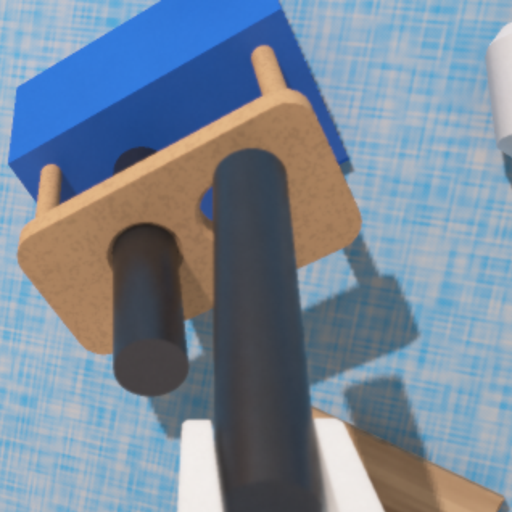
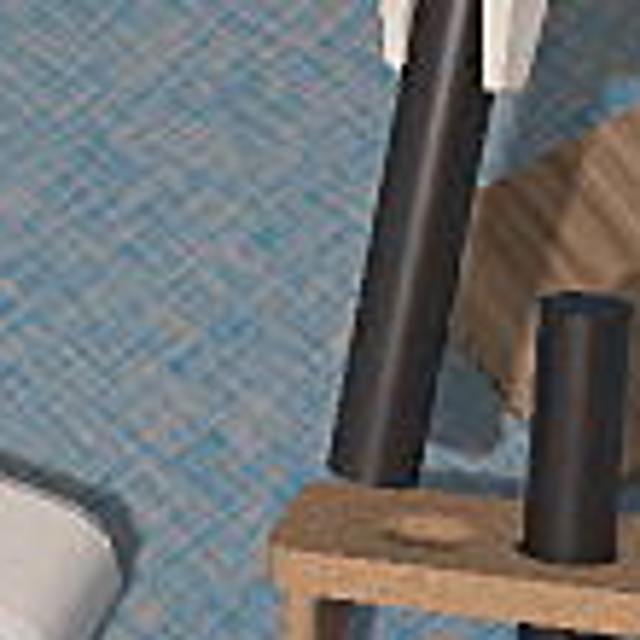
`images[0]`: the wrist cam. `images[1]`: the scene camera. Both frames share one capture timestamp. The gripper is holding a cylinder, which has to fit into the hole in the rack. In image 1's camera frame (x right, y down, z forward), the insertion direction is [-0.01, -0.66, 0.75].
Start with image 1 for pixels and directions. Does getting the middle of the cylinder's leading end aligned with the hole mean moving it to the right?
No
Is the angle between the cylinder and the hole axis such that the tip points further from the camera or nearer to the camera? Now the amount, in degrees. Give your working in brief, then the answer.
If it were straight, the cylinder would be seen about 29° from end-on
It's seen about 35° from end-on
Its tail end leans 35 - 29 = 6° further from the camera, so its tip points nearer to the camera
=> Nearer, 6°
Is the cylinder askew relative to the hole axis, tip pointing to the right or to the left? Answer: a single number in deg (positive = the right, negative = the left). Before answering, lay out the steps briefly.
Tip at [249, 180]
50 mm back along its center line: [261, 386]
If it were straight, that would be at [292, 358]
The difference has a component of 36.7 px to the left
At about 7.32 px/mm, that's 36.7 / 7.32 = 5.0 mm
Its tail end leans asin(5.0 / 50) = 6° that way, so its tip points to the right
=> 6
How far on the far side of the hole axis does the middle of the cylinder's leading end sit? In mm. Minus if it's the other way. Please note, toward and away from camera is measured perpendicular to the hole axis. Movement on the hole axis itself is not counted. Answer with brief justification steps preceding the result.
Image 1: tip at [249, 180], hole at [234, 211]
Image 2: tip at [372, 474], hole at [428, 531]
Let g be the gap along the axis, d the offset away from image 1's camera, and s the offset to the right in image 1
s ≈ 3.9 mm
In image 1 it looks -4.7 mm out along the axis: 0.52 g + 0.86 d - 0.02 s = -4.7
In image 2 it looks 7.3 mm out along the axis: 0.95 g + 0.28 d + 0.12 s = 7.3
Solving: g = 10.7 mm, d = -11.8 mm
=> -11.8
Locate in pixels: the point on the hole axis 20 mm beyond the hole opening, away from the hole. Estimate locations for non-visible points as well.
[246, 267]
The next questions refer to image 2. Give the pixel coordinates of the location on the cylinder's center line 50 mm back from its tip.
[439, 130]
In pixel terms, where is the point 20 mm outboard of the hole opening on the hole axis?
[436, 396]
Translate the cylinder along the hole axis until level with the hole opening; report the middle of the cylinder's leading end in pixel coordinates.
[367, 547]
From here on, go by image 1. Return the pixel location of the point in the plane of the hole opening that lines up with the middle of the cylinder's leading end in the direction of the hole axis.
[243, 152]
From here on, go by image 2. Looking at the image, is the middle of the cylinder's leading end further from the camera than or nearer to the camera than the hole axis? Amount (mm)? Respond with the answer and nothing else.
Nearer, 9.2 mm
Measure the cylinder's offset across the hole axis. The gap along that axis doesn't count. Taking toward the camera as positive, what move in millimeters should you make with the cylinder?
-9.2 mm
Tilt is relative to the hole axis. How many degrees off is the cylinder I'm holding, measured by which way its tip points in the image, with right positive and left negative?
-7°
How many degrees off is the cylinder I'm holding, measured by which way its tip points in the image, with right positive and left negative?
-7°
